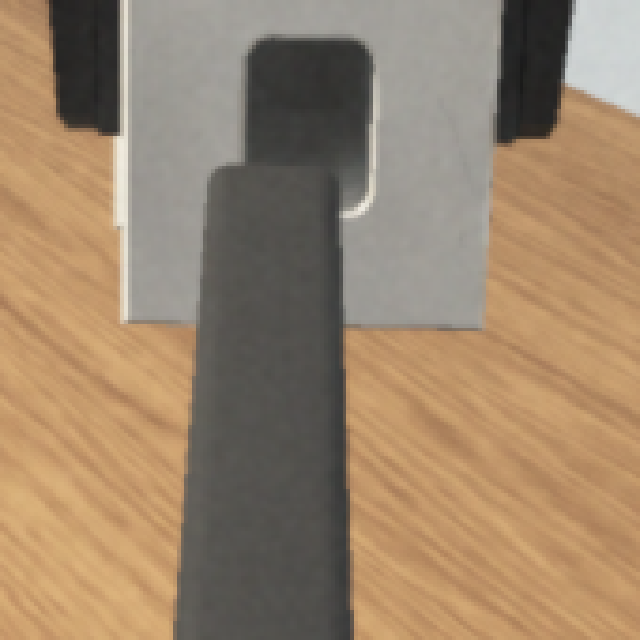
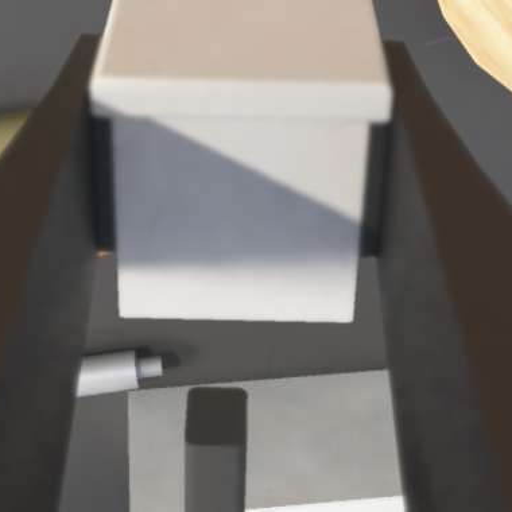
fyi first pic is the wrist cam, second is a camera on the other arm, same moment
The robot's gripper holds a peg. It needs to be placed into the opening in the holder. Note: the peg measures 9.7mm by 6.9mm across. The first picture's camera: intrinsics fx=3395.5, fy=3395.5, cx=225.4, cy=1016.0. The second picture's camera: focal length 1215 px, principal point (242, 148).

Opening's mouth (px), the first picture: (308, 127)
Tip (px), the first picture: (272, 254)
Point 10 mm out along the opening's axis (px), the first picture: (308, 180)
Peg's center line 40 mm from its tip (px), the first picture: (265, 560)
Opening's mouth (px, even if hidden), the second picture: (237, 248)
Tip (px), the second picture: (216, 415)
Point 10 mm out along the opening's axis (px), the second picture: (235, 324)
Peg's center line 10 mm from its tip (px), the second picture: (215, 480)
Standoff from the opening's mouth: 22.9 mm
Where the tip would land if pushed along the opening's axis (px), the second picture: (218, 247)
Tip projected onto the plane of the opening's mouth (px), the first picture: (274, 127)

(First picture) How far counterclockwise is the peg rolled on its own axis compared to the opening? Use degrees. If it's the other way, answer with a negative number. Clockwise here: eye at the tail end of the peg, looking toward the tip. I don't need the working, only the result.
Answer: 0
